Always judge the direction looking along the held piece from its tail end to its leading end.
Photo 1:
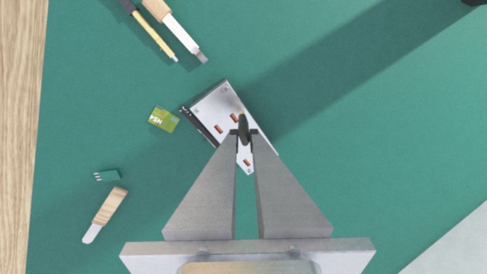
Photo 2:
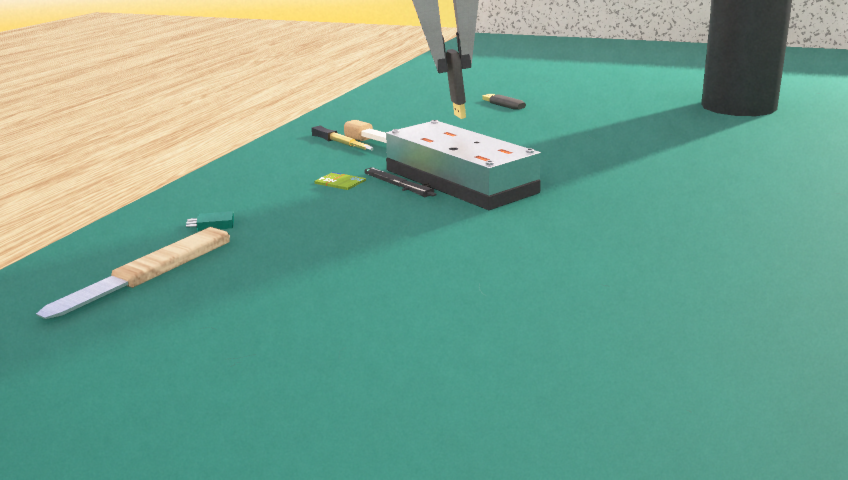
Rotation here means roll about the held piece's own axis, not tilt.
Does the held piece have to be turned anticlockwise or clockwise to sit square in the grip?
Clockwise
